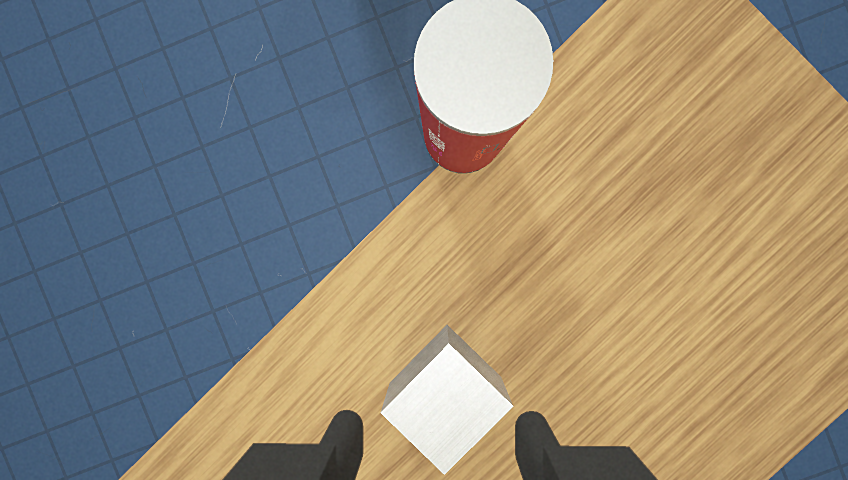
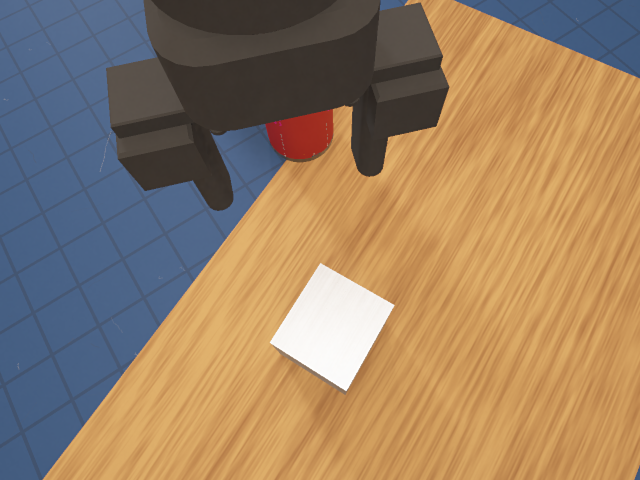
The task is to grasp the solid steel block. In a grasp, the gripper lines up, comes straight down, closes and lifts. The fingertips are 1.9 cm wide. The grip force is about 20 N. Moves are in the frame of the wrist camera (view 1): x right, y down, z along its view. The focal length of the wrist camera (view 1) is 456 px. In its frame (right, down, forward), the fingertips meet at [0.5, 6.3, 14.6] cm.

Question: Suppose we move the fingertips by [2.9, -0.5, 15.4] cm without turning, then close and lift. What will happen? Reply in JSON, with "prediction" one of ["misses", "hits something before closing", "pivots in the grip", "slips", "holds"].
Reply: {"prediction": "hits something before closing"}
